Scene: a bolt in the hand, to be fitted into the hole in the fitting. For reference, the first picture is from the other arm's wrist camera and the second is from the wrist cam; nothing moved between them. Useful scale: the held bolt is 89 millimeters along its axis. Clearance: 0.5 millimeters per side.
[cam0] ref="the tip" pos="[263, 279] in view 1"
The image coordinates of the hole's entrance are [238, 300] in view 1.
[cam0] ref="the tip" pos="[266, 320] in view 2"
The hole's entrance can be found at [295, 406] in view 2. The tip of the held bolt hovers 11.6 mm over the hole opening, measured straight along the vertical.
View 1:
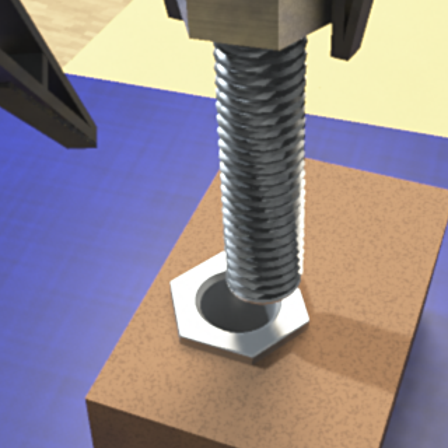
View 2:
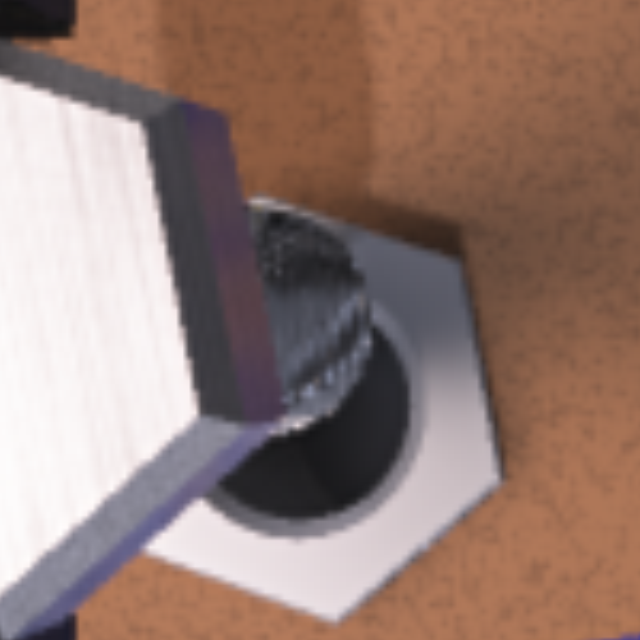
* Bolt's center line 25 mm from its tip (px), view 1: [262, 204]

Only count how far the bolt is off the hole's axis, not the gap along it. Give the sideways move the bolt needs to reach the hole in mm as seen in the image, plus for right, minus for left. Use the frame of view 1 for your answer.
-6.5 mm

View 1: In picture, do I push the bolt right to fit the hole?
No
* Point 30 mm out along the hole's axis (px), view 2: [221, 393]

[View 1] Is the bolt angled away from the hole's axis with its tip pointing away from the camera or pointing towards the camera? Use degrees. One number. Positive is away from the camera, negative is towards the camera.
-1.5

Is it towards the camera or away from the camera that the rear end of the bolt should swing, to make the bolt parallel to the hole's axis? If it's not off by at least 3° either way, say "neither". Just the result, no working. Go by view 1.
neither
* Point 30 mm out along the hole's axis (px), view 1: [241, 217]

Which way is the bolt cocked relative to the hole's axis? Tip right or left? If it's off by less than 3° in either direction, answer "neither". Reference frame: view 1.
Right

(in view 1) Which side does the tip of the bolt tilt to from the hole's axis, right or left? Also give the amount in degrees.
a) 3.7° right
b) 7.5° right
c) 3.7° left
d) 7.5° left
a
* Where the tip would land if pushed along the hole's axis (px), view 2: [292, 328]
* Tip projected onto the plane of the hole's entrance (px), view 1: [261, 309]

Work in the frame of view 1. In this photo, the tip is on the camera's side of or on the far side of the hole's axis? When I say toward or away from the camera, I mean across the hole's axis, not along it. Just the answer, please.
Camera's side

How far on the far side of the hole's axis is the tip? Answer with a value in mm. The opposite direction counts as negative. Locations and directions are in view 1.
-3.0
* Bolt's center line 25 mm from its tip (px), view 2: [200, 320]
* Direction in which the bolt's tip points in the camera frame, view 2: [0.20, 0.00, 0.98]
